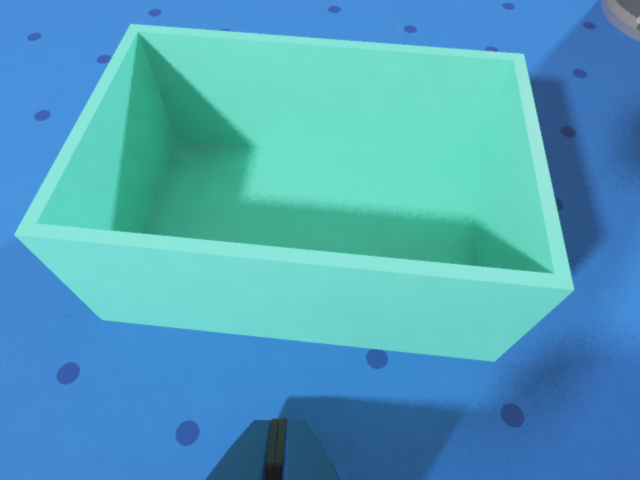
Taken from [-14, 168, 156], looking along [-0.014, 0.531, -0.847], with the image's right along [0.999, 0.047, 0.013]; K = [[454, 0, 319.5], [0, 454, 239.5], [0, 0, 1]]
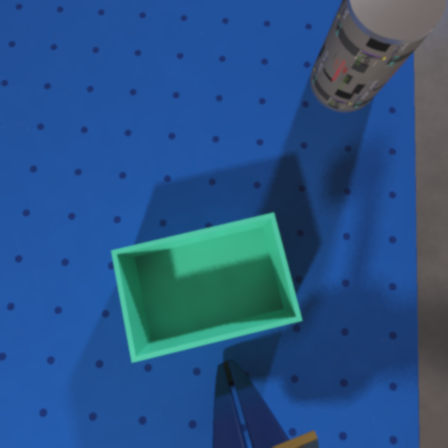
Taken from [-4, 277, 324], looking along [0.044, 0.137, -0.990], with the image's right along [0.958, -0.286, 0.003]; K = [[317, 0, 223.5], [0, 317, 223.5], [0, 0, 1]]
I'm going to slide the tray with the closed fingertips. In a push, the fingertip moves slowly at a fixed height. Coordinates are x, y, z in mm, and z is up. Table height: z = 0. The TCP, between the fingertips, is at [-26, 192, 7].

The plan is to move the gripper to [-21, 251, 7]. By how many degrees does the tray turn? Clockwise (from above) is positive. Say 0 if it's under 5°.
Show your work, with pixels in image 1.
The push goes from [279, 432] to [307, 262].
In image 1, it goes mostly up.
The center of mass is at [309, 200]. Projected to the push's height, it's at [309, 223].
The push's line passes through the center of mass.
Pushing up, through the center of mass, slides it with almost no turn.
Answer: 0
